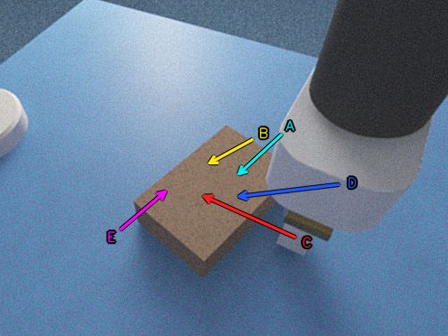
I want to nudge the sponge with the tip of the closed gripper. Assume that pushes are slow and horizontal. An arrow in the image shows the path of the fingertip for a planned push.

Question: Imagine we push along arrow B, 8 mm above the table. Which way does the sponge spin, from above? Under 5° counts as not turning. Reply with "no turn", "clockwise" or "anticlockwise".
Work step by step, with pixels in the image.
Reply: The push goes from (252, 139) to (209, 163).
In the image, it goes mostly left.
The center of mass is at (215, 195). Projected to the push's height, it's at (215, 200).
The push's line passes above the center of mass.
Pushing left, above the center of mass, turns it counterclockwise.
Answer: anticlockwise
